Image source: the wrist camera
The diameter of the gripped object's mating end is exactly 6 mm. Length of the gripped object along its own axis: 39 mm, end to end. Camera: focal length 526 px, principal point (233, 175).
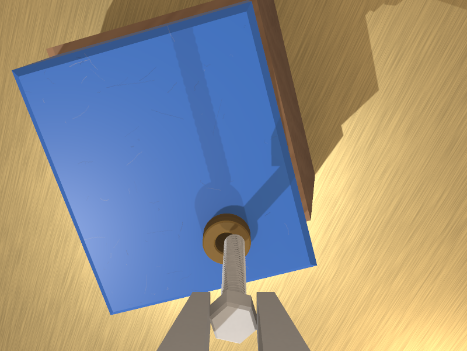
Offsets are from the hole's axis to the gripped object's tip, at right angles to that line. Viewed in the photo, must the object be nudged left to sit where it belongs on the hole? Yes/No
Yes
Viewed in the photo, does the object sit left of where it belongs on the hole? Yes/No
No
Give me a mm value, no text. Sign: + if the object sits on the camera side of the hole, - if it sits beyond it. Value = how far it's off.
1.5
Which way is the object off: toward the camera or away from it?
Toward the camera, 1.5 mm.
